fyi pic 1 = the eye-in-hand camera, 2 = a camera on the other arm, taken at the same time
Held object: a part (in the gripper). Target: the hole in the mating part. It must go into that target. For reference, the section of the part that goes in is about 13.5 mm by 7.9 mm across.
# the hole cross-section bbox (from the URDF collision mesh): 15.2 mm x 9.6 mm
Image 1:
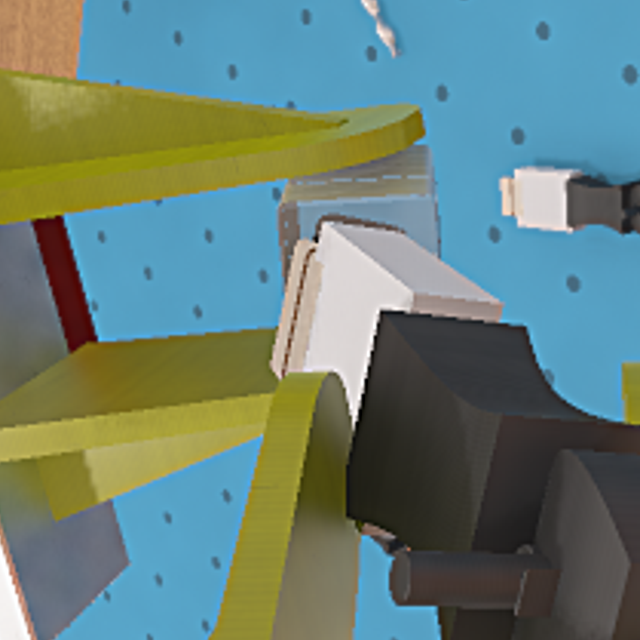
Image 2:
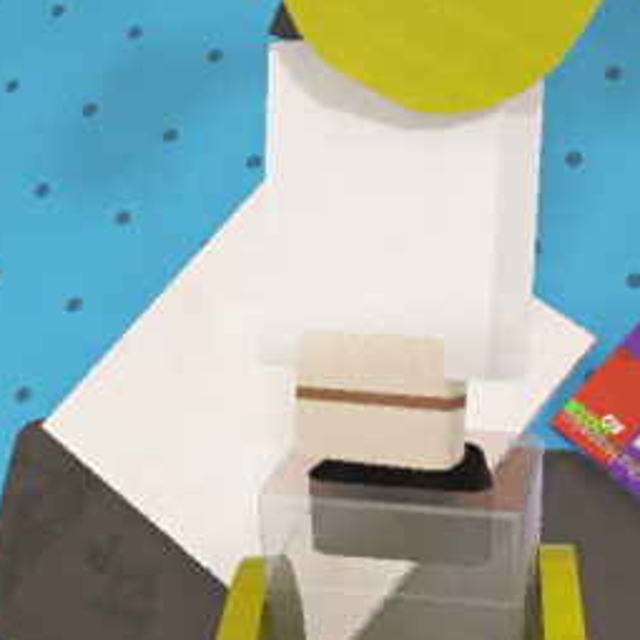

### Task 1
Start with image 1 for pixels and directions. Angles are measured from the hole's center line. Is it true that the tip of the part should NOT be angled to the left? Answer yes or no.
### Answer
yes

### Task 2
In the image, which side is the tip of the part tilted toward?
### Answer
Left

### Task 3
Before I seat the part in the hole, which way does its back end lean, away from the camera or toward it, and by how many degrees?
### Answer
Toward the camera, by 4 degrees.

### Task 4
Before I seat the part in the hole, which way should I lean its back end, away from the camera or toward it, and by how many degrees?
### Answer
Away from the camera, by 4 degrees.

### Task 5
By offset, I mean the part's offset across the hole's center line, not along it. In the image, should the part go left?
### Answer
No

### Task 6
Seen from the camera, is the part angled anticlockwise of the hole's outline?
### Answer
No

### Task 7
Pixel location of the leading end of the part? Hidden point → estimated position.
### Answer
(320,308)

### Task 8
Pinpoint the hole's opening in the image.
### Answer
(364,303)

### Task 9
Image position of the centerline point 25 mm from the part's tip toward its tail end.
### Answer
(405,392)

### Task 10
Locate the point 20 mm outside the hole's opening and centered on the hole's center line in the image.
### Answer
(359,377)

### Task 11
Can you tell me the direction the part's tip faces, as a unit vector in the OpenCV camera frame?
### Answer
[-0.43, -0.24, 0.87]

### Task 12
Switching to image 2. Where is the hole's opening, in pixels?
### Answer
(407,461)

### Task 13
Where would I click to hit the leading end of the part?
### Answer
(389,458)

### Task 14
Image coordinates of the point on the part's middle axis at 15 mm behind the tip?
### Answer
(397,267)

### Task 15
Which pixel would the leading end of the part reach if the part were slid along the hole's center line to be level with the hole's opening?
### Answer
(390,483)

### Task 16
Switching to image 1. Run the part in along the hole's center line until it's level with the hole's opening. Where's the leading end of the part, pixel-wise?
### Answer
(321,301)

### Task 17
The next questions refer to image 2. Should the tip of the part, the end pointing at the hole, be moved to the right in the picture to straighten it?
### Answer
Yes

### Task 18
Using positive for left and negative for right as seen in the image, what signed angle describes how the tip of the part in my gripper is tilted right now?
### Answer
4°
